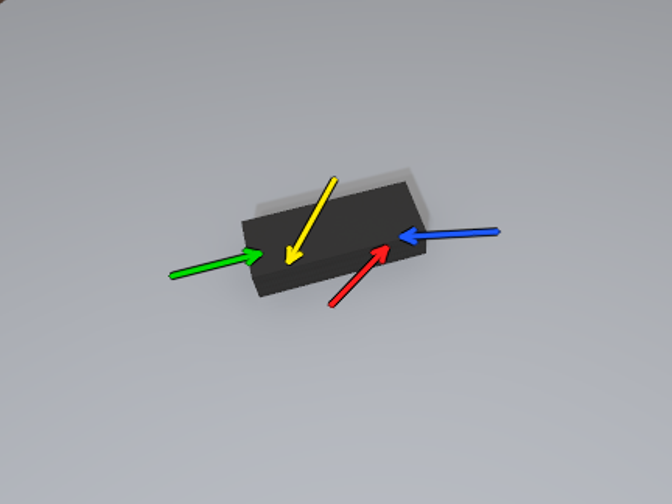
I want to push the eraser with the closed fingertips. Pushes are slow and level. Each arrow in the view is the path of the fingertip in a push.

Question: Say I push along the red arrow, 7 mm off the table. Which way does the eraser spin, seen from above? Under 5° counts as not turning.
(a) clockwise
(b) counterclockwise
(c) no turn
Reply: b
